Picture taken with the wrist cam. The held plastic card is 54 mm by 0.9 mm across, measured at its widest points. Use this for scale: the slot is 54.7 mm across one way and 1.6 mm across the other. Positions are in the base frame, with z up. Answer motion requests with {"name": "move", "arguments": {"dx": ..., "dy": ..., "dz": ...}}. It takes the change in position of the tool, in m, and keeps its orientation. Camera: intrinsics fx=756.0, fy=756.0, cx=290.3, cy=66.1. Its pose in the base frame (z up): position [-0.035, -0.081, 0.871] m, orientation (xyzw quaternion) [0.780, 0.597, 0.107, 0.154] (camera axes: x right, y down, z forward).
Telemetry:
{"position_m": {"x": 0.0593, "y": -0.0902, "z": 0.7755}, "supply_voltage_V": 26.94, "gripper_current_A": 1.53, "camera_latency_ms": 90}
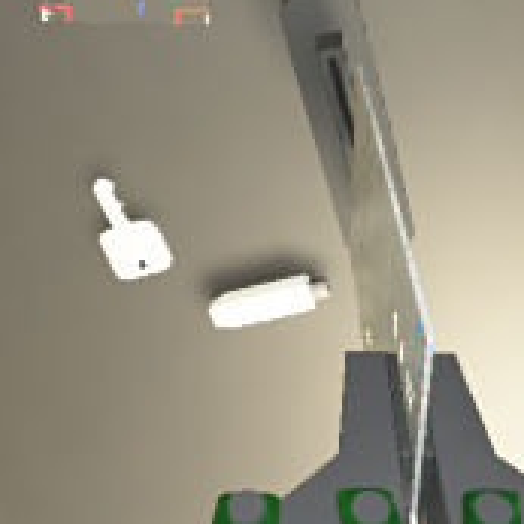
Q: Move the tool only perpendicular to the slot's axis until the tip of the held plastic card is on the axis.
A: {"name": "move", "arguments": {"dx": 0.0003, "dy": 0.0011, "dz": 0.0000}}
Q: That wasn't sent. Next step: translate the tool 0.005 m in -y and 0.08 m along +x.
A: {"name": "move", "arguments": {"dx": 0.0800, "dy": -0.0050, "dz": 0.0000}}
